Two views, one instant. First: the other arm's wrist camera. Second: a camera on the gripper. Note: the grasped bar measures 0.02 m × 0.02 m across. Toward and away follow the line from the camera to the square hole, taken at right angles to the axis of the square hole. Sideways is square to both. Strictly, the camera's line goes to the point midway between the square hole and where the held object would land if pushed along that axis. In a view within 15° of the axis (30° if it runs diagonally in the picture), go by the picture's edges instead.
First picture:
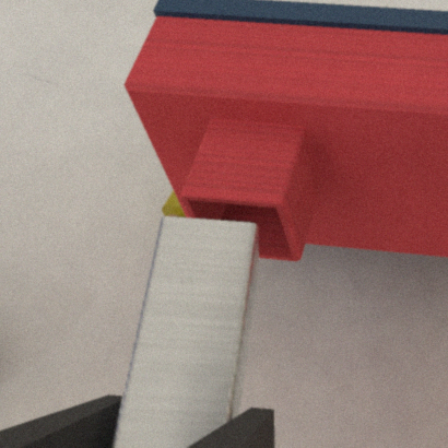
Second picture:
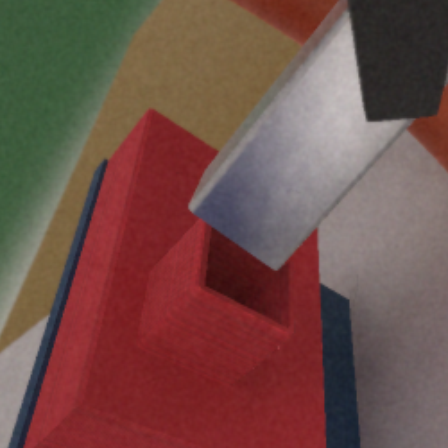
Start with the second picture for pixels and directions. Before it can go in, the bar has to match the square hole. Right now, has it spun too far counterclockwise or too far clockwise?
clockwise
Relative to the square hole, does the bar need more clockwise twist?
No.
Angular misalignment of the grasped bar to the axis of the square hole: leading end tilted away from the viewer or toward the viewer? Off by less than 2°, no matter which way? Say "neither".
Toward
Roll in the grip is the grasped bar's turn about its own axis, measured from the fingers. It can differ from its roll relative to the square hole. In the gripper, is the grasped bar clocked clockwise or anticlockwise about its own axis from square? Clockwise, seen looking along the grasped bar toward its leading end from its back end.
Clockwise
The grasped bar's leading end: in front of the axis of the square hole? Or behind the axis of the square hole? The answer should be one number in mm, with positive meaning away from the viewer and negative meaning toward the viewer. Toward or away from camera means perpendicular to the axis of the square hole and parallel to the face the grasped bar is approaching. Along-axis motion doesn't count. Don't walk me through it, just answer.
-5.5
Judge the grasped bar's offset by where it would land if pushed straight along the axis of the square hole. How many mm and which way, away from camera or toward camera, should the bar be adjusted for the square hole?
5.5 mm away from the camera.
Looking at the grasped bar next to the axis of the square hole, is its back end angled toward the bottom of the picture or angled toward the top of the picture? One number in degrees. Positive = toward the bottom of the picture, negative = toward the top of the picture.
-4.2
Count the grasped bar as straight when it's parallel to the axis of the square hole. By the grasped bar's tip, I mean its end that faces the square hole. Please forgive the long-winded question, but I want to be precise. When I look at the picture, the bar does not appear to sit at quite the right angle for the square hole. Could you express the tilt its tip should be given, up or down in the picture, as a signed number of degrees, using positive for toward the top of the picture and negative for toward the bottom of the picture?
+4.2°
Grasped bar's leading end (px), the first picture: (211, 246)
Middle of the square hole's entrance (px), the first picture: (241, 229)
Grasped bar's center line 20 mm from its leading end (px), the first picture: (197, 328)
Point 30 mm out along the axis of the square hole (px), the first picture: (202, 346)
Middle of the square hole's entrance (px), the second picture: (250, 272)
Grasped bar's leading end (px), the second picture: (240, 218)
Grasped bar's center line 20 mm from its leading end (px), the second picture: (304, 143)
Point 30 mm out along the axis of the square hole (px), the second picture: (343, 185)
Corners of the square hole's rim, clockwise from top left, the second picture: (212, 217), (289, 261), (288, 328), (204, 285)
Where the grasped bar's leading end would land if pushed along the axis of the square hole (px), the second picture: (207, 252)
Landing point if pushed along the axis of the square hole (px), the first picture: (227, 202)
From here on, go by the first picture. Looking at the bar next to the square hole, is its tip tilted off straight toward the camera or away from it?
Its tip is tilted off away from the camera.
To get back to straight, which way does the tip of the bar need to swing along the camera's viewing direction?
Toward the camera
